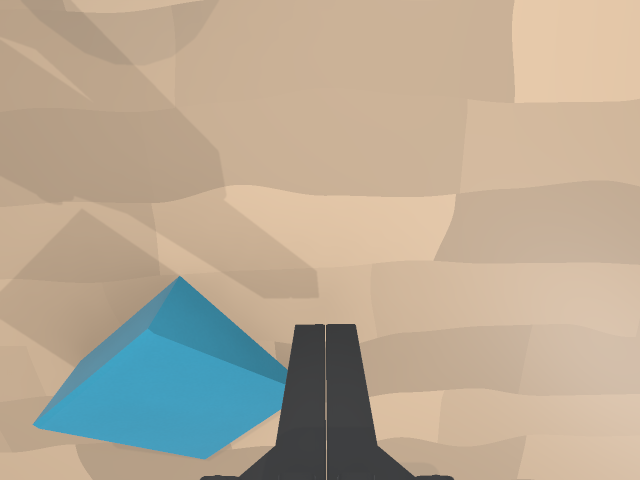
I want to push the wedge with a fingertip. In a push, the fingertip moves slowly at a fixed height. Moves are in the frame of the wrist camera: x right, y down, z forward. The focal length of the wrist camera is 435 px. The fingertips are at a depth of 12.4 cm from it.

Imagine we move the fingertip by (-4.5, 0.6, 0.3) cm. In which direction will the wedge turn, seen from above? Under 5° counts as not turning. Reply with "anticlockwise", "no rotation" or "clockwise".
anticlockwise

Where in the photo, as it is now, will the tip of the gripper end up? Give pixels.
(170, 354)

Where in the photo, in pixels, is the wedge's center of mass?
(168, 379)

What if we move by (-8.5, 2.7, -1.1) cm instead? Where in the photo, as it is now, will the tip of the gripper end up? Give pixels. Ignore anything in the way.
(2, 447)

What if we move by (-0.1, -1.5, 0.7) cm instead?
(323, 283)

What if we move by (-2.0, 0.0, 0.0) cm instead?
(255, 336)
